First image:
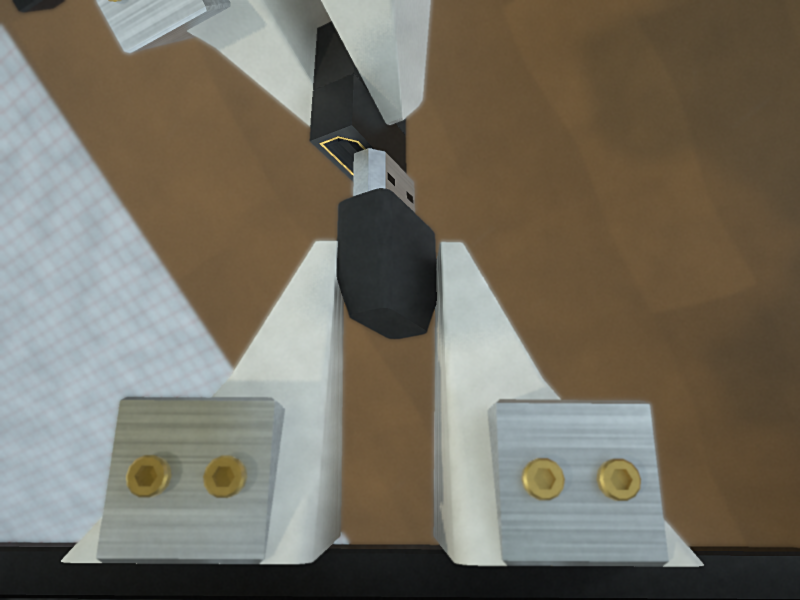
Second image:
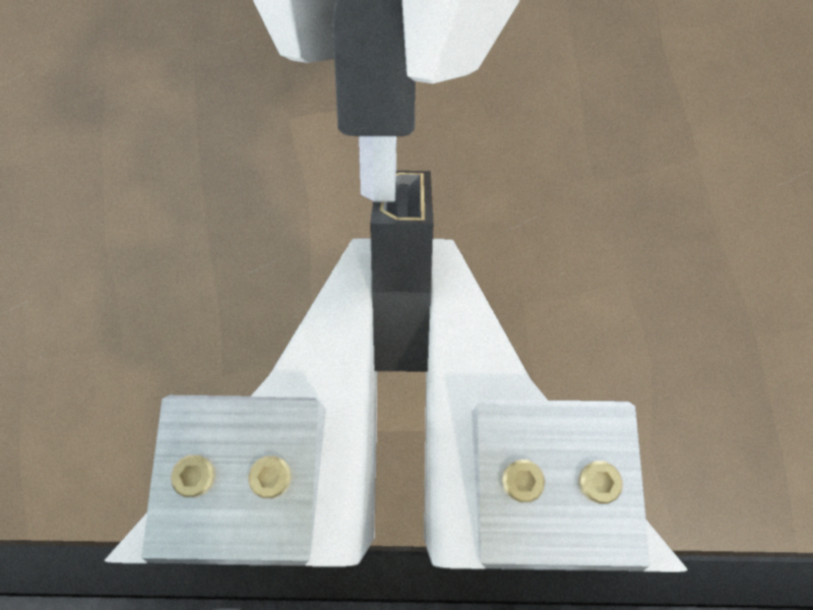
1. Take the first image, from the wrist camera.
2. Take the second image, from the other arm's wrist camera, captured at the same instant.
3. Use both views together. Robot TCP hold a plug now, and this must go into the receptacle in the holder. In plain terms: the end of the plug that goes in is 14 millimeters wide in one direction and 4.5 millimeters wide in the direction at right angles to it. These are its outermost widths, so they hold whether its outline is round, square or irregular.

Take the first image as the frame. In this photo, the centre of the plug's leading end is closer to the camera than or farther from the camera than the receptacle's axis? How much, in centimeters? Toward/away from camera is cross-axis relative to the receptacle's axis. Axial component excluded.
farther, 0.11 cm
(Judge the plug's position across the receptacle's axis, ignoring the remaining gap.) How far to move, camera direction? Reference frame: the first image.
1.1 mm toward the camera.
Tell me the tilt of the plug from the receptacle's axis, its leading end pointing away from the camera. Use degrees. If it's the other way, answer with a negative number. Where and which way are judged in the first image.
-1
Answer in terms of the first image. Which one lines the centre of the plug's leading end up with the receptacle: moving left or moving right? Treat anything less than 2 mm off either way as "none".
left
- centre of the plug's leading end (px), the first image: [388, 170]
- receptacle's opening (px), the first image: [360, 163]
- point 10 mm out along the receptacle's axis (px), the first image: [359, 216]
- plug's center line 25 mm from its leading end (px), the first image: [389, 311]
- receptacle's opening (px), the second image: [402, 194]
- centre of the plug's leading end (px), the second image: [379, 182]
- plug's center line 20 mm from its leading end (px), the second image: [377, 25]
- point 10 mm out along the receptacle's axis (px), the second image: [403, 120]
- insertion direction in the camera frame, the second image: [-0.01, 0.83, 0.56]
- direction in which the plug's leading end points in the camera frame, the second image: [-0.01, 0.84, 0.54]
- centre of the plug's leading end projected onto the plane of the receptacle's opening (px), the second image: [379, 184]
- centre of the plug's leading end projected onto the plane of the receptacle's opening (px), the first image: [388, 168]
